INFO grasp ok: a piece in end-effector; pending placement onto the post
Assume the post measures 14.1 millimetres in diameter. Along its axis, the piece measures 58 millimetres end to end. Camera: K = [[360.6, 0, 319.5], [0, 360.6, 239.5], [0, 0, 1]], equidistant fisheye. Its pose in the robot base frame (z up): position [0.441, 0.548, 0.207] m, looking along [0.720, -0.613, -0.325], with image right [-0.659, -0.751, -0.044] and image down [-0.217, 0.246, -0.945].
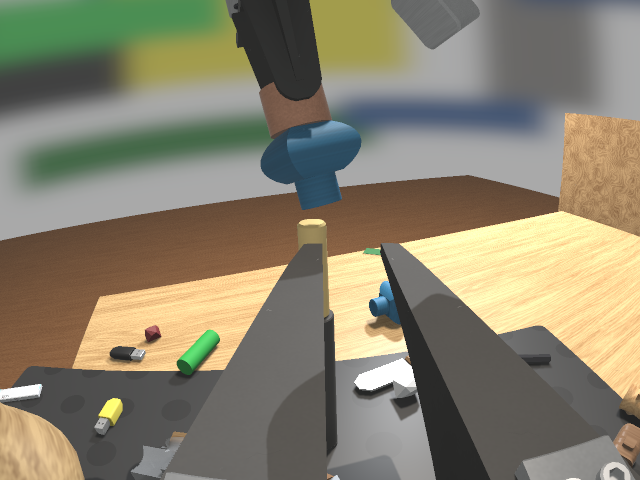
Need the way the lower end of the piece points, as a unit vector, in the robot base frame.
[-0.27, -0.05, -0.96]
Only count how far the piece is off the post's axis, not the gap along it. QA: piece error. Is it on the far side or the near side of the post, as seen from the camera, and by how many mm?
Near side, 3.8 mm
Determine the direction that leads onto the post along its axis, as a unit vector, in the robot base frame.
[0.00, 0.00, -1.00]
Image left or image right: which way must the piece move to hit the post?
Image left
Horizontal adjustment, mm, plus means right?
-5.4 mm
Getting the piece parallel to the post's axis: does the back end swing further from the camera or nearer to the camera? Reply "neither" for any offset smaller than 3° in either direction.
nearer
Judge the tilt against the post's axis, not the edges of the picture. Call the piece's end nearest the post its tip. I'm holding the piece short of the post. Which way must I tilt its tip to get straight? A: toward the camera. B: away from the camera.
B
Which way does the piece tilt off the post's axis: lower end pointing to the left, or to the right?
right
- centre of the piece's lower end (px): (321, 204)
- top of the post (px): (311, 222)
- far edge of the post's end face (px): (311, 218)
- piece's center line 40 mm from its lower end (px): (299, 122)
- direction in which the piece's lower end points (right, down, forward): [0.26, 0.95, 0.15]
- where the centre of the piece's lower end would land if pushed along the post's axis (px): (322, 223)
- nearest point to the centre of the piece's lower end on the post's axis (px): (310, 203)
